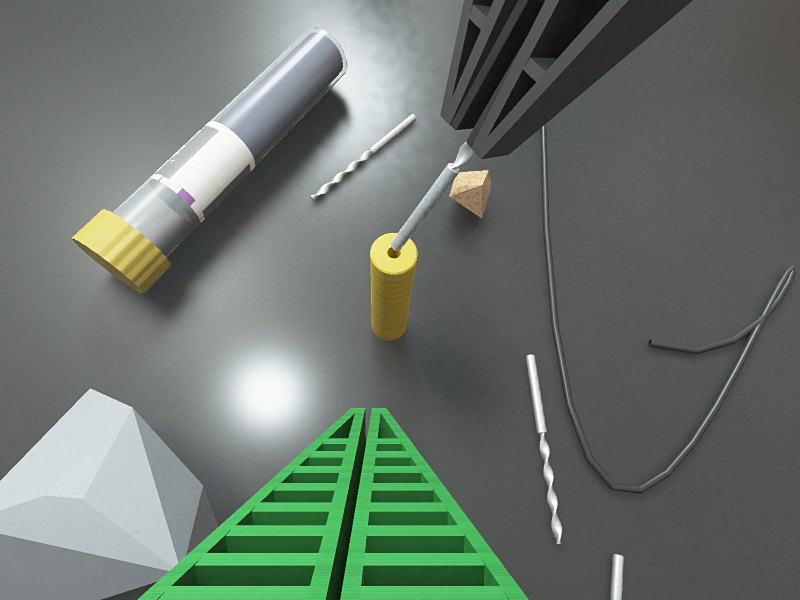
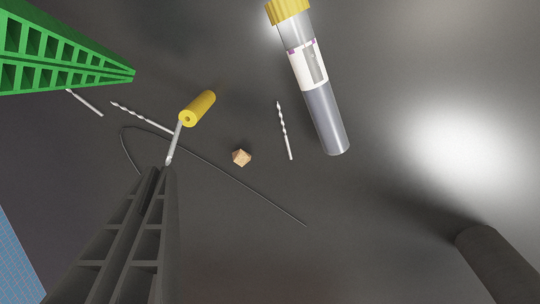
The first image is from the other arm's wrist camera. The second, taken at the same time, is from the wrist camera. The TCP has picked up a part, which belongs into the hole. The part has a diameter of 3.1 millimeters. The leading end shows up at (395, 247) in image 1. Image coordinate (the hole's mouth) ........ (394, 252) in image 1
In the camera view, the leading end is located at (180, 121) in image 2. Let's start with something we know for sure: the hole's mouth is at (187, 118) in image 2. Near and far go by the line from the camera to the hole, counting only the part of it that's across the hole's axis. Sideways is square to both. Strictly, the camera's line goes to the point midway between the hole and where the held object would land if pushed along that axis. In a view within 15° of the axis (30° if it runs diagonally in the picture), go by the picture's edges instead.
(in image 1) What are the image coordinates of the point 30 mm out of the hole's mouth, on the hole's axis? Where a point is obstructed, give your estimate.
(398, 183)

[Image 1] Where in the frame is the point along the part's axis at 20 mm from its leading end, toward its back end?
(438, 189)

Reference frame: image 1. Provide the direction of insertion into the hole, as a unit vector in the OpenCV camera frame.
[-0.04, 0.40, 0.91]

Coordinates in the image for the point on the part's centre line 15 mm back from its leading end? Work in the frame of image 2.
(174, 140)

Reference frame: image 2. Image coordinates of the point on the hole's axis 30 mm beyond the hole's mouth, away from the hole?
(168, 138)

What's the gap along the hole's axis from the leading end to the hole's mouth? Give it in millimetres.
6.7 mm

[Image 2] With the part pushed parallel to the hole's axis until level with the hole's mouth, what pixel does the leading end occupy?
(184, 117)

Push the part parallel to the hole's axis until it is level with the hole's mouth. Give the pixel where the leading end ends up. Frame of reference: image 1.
(394, 259)

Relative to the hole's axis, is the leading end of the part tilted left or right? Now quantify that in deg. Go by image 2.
22° left

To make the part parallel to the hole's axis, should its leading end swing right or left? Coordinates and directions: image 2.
Right

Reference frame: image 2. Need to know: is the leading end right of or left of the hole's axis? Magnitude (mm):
2.0 mm left

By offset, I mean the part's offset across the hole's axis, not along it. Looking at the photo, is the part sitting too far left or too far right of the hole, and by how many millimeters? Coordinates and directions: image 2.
Too far left, 2.0 mm

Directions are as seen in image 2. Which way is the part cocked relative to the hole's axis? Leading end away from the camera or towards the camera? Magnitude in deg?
23° towards

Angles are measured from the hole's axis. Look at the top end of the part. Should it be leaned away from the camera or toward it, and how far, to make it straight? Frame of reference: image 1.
Toward the camera, 19 degrees

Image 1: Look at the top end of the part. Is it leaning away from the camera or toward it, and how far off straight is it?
Away from the camera, 19 degrees
